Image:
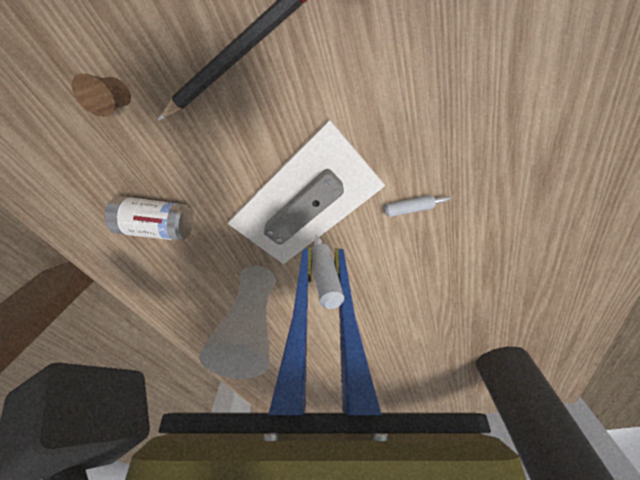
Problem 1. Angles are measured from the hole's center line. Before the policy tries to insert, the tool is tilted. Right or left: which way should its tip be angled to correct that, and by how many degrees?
Right, 8.7 degrees

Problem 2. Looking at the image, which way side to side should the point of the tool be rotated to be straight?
Right

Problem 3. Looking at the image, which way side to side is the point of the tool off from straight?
Left
